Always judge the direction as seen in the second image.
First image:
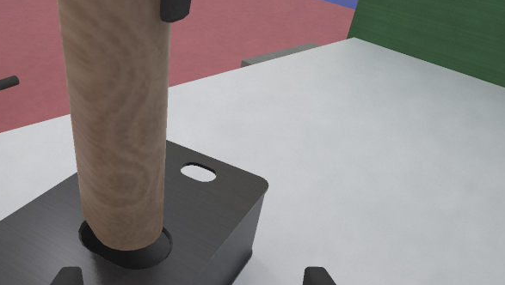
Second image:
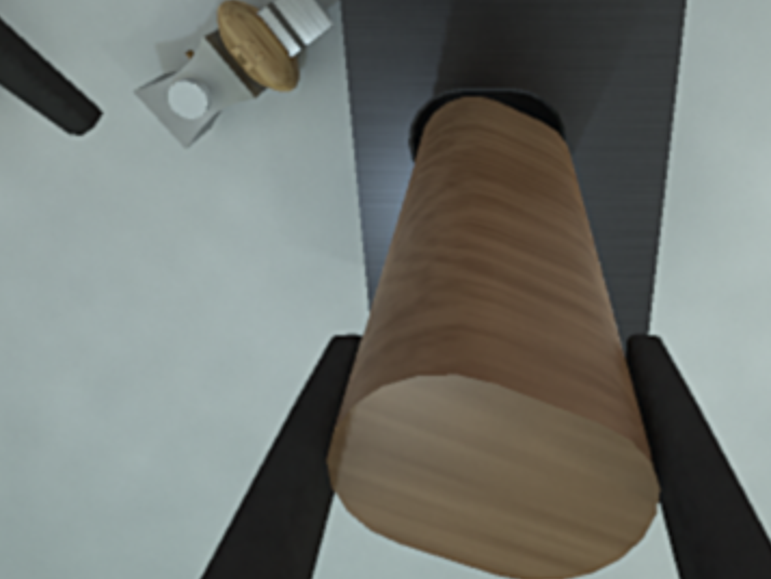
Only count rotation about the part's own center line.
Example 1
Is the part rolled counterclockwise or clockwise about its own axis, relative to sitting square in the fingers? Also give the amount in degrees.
25° clockwise
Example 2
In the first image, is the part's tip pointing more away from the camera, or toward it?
Away
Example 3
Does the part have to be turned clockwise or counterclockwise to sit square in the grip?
Counterclockwise
